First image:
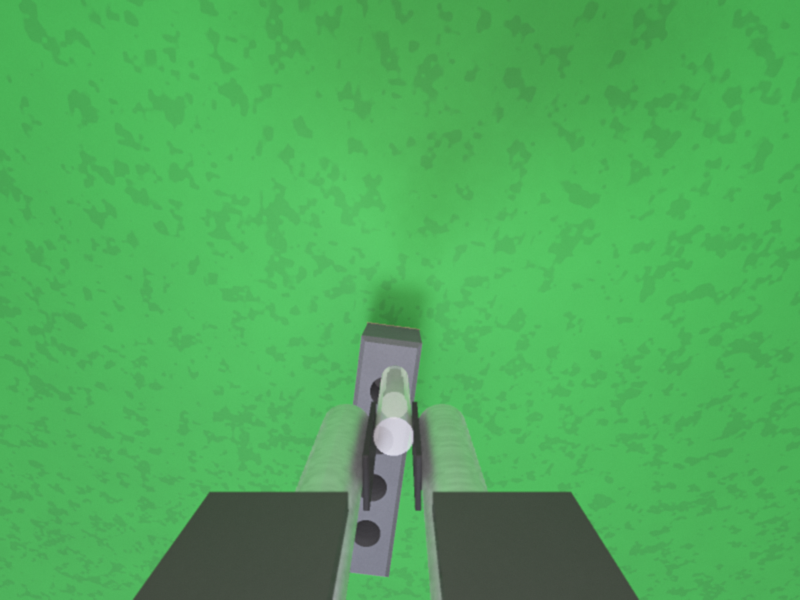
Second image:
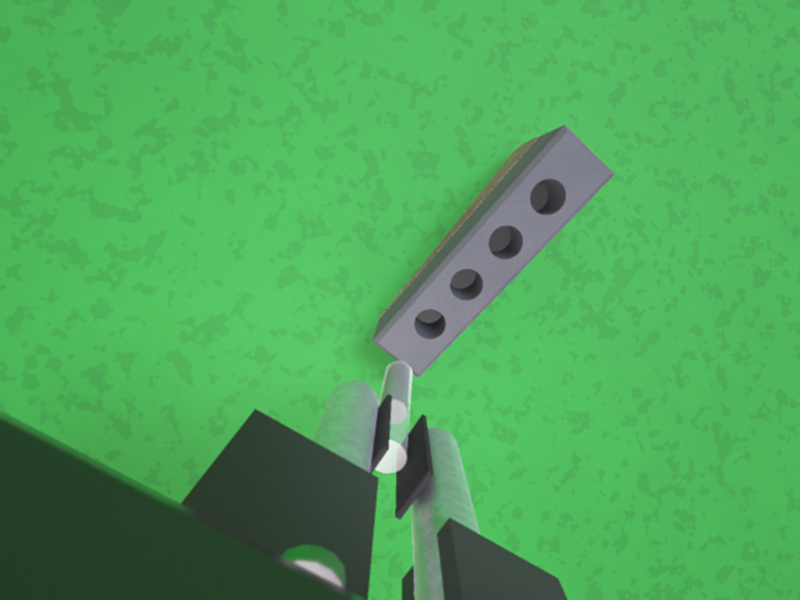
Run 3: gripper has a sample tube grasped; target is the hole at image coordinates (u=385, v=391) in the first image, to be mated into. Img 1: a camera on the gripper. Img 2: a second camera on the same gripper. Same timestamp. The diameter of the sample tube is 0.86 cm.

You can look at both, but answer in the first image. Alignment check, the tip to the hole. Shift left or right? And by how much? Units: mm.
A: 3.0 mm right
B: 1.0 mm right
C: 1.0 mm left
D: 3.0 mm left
D
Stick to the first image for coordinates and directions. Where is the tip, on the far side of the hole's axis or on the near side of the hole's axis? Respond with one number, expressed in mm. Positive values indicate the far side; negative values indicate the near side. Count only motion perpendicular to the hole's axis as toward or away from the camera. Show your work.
The first image: tip at [394, 377], hole at [385, 391]
The second image: tip at [399, 371], hole at [430, 324]
Let g be the gap along the axis, d the offset away from the first image's camera, and s the offset to the right in the first image
s ≈ 3.0 mm
In the first image it looks -4.7 mm out along the axis: 0.35 g + 0.94 d - 0.03 s = -4.7
In the second image it looks 14.5 mm out along the axis: 0.34 g - 0.69 d - 0.64 s = 14.5
Solving: g = 21.8 mm, d = -13.0 mm
Final answer: -13.0
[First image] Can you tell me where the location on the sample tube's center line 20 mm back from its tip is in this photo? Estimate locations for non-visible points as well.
[394, 401]
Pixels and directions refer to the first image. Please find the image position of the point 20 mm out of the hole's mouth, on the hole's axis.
[382, 413]
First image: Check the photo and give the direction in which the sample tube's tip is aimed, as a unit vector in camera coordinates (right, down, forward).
[-0.01, -0.10, 0.99]
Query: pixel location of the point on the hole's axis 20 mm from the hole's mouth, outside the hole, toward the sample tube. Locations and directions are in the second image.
[431, 345]
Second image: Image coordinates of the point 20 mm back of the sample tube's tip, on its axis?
[394, 405]
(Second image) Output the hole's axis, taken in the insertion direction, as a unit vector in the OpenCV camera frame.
[0.05, -0.27, 0.96]
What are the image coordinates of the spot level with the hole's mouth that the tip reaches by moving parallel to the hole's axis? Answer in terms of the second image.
[402, 345]
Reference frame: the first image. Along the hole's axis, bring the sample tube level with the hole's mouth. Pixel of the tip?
[395, 359]
